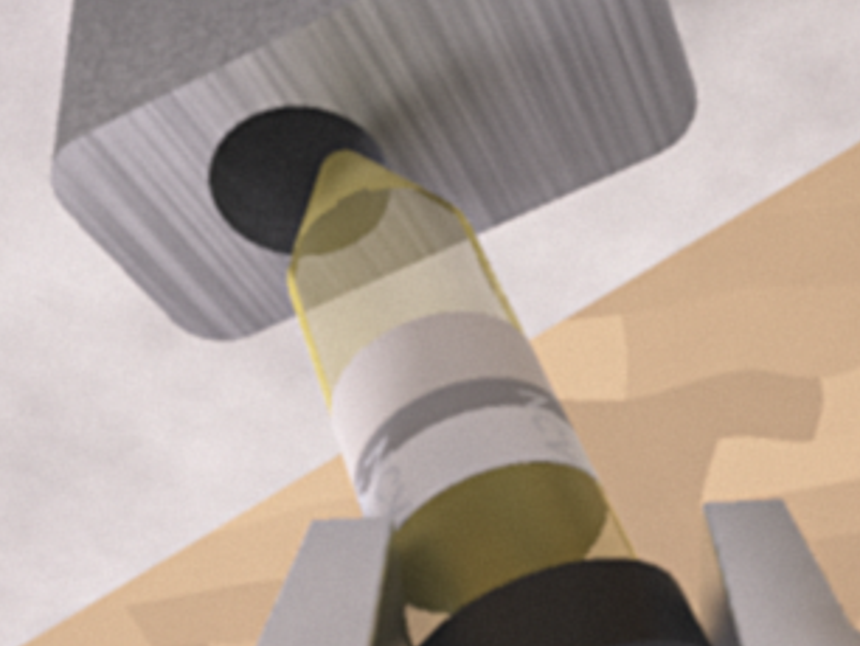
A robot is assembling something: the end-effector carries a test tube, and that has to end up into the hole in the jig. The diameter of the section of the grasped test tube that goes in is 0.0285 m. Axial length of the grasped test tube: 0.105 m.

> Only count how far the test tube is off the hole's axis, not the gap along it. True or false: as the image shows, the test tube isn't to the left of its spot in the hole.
True
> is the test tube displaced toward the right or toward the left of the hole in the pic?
toward the right
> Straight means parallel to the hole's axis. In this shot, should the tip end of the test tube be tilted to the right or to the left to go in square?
It should be tilted to the right.
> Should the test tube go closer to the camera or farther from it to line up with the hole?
Farther
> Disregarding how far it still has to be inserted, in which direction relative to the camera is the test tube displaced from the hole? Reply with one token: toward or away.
toward
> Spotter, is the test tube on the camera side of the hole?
Yes
